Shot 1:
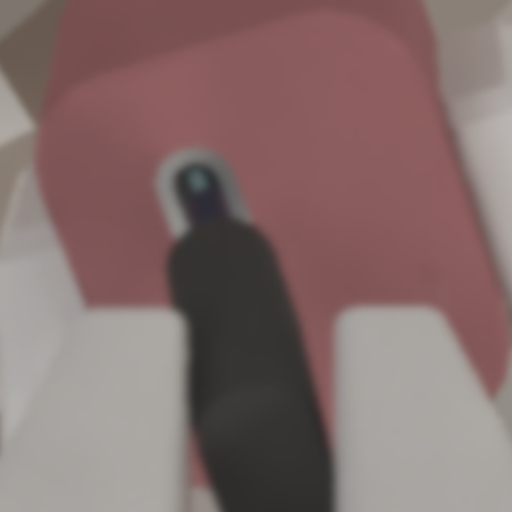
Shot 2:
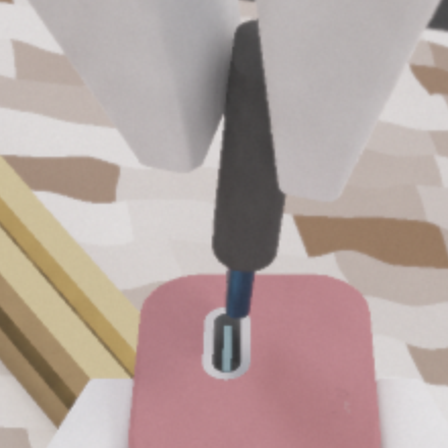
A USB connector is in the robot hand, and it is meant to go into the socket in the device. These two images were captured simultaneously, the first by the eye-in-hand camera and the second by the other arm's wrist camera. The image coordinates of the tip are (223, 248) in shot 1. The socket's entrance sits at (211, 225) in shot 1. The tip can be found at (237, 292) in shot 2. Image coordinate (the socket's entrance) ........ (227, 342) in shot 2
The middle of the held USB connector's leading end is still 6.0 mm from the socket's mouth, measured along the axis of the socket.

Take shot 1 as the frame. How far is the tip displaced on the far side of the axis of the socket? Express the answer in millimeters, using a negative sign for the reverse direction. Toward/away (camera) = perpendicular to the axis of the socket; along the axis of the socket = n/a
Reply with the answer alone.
-1.4
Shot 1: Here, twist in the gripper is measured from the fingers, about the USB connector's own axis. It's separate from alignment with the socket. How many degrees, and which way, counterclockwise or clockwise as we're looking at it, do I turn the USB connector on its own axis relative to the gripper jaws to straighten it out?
17 degrees clockwise
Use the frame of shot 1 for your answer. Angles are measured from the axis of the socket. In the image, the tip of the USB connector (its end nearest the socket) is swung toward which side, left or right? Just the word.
left
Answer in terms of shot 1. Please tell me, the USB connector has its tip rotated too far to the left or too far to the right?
Too far to the left.
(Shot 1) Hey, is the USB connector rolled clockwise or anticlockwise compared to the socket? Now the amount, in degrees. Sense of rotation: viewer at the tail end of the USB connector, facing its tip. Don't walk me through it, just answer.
Clockwise, 1 degree
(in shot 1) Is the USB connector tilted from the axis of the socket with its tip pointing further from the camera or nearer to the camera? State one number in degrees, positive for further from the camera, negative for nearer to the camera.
3
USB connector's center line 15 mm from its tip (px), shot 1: (245, 359)
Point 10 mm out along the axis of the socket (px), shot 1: (207, 300)
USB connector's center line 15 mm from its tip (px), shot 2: (253, 171)
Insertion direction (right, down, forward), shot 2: [0.00, 0.74, 0.67]
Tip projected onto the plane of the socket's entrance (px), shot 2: (238, 335)
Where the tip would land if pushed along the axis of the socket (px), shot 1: (225, 205)
